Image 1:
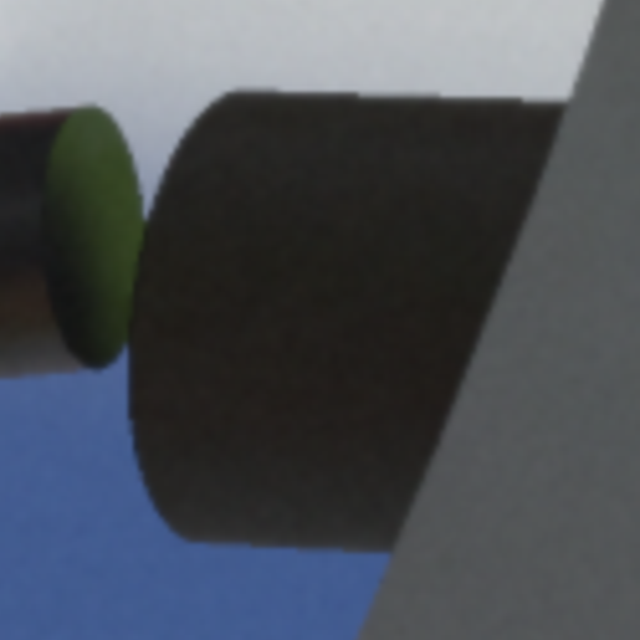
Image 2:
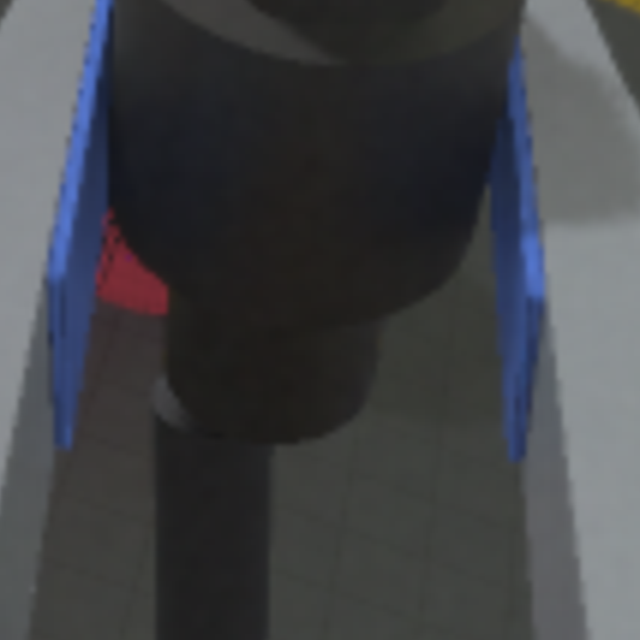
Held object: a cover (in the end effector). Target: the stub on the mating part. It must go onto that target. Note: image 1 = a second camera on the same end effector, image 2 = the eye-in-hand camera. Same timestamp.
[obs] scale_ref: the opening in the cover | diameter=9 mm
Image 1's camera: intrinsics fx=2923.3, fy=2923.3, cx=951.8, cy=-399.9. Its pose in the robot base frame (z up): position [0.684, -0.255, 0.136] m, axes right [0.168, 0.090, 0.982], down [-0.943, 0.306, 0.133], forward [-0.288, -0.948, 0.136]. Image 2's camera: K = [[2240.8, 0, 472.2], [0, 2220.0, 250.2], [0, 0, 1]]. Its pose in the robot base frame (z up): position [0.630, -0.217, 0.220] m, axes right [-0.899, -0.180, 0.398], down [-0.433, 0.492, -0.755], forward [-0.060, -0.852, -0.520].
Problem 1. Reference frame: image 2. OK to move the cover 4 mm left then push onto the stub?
No. Tilt the cover's back end 4° left and 6° away from the camera, pivoting on its leading end. Then make that move, and guide it straight on.
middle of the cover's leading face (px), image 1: (216, 312)
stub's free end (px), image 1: (95, 236)
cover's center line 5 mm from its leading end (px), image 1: (361, 318)
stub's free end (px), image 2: (214, 395)
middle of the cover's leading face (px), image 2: (269, 365)
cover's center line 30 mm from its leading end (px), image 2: (315, 35)
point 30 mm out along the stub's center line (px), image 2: (217, 38)
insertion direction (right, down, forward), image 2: [-0.08, 0.77, 0.63]
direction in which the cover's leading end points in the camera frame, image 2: [-0.15, 0.69, 0.70]
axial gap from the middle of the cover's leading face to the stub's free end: 3 mm
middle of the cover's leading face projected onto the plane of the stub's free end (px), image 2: (268, 397)
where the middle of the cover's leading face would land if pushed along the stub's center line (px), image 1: (128, 320)
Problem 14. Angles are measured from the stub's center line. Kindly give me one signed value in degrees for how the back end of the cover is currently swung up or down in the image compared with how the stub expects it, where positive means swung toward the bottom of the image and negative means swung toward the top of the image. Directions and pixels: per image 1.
+7°
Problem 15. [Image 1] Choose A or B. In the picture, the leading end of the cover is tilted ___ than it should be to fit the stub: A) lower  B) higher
B
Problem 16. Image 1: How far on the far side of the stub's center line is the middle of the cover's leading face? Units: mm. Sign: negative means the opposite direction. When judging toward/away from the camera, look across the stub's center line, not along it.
3
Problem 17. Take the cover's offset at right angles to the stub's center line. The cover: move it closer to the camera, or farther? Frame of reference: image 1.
Closer
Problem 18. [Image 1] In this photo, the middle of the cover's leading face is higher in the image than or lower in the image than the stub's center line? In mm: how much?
lower, 3 mm
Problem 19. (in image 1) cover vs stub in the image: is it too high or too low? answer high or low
low
